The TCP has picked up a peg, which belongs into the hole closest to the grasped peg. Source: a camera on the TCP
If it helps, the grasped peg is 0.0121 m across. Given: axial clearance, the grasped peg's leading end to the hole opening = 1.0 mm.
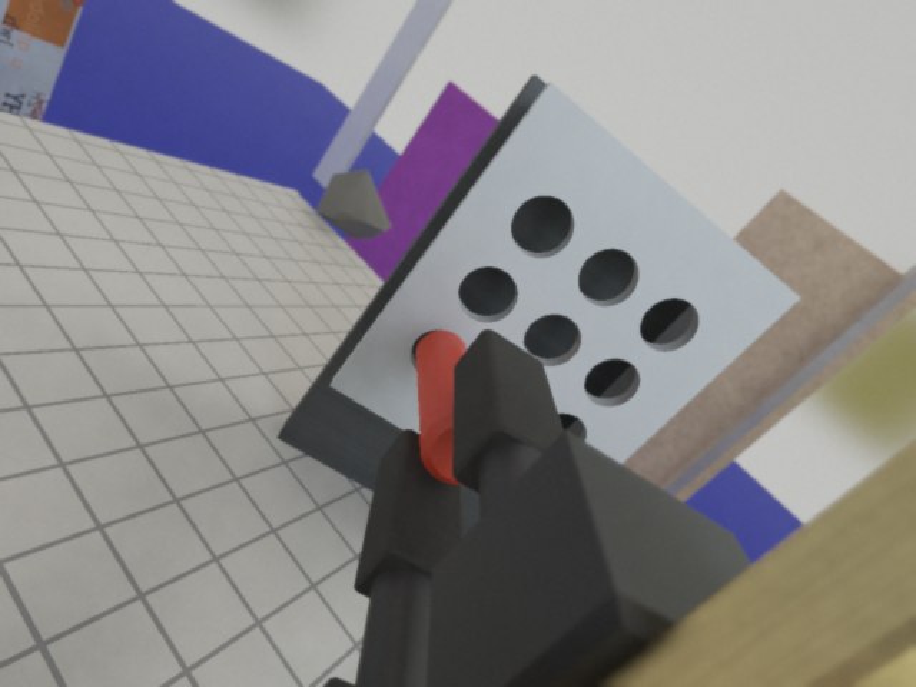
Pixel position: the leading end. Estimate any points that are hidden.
x=441, y=353
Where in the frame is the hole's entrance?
x=438, y=355
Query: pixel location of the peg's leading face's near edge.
x=442, y=334
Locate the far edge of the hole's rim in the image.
x=436, y=380
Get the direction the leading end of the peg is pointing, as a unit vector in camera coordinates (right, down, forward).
[-0.09, -0.28, 0.95]
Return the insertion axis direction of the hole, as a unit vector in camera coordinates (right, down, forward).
[0.01, -0.43, 0.90]
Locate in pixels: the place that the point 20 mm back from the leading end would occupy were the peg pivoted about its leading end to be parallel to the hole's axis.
x=437, y=397
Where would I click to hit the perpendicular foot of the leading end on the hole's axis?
x=438, y=357
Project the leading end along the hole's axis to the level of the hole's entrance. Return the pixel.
x=441, y=351
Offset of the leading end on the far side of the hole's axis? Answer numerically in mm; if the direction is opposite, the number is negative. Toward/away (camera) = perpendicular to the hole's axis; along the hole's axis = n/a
-1.2
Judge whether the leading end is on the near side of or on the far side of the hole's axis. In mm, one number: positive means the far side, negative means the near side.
-1.2
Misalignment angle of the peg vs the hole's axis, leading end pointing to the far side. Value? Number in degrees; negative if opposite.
9
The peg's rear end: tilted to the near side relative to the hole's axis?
yes
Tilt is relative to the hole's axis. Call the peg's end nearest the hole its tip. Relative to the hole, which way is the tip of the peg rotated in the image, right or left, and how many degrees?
Left, 5 degrees
